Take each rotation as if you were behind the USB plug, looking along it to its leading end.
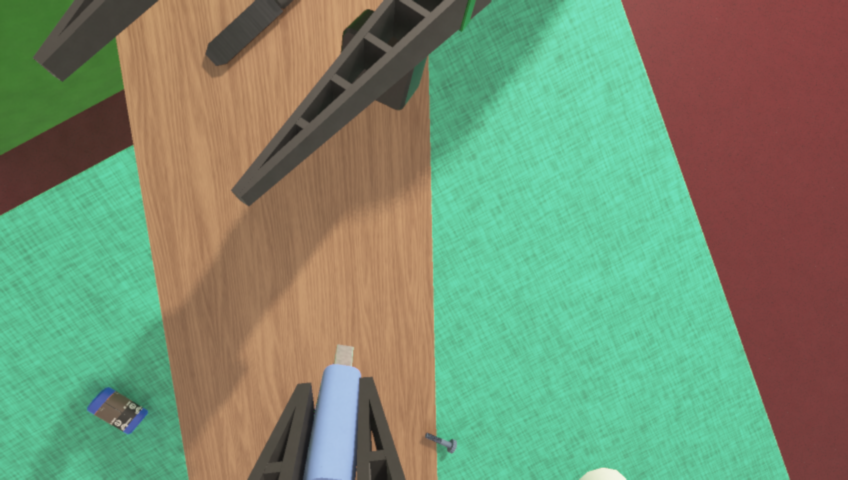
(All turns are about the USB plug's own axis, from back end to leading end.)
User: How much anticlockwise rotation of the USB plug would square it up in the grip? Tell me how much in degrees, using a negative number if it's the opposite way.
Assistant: 16
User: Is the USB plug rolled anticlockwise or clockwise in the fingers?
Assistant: Clockwise
